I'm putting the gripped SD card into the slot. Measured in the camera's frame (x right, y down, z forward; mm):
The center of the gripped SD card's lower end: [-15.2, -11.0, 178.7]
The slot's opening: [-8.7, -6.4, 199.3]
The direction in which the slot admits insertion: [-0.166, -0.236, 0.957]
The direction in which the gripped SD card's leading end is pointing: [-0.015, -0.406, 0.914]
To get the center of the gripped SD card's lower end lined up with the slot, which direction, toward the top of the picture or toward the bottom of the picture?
down
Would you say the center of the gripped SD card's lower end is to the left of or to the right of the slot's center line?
left
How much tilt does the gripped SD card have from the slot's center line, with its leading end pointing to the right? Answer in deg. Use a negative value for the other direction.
9
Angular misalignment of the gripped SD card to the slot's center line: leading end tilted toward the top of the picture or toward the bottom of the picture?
up
